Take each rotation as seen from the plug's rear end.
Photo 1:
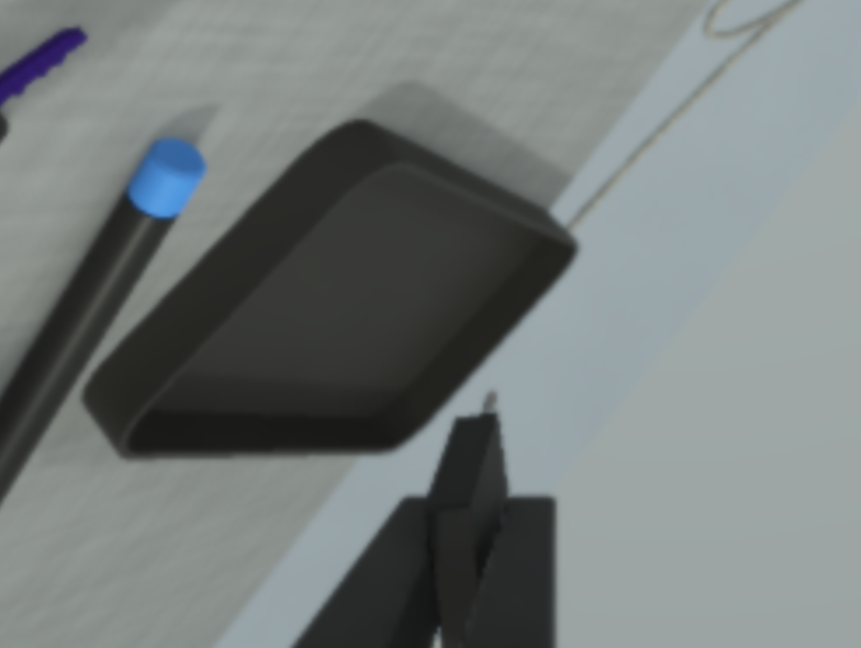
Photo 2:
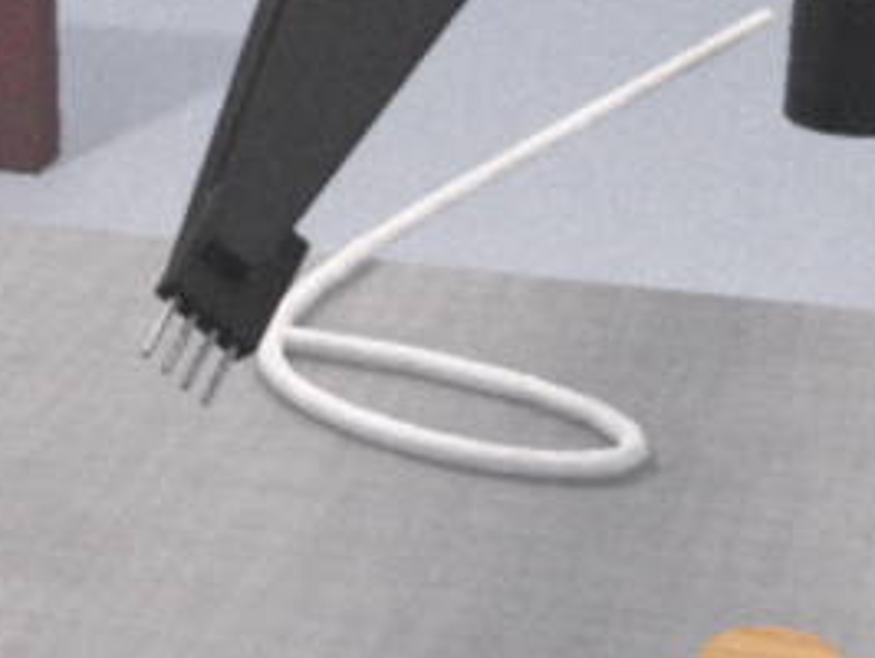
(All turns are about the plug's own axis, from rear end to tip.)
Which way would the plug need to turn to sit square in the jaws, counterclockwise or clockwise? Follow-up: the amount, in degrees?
clockwise, 8 degrees
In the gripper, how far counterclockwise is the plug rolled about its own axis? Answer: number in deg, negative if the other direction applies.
+8
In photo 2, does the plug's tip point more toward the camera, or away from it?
toward
